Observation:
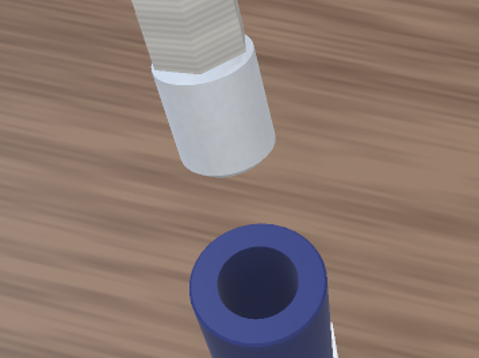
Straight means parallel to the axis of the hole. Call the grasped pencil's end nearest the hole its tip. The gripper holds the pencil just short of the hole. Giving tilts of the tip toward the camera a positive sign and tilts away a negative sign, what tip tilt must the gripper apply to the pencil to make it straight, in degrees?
-20.5°

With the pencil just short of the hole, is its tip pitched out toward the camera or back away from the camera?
Out toward the camera

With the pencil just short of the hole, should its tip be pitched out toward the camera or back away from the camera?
Back away from the camera

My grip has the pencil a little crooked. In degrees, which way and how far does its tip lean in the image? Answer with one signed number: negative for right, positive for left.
-2.8°

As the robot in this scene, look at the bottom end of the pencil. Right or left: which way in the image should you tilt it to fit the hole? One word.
left

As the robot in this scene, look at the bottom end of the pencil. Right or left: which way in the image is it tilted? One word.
right
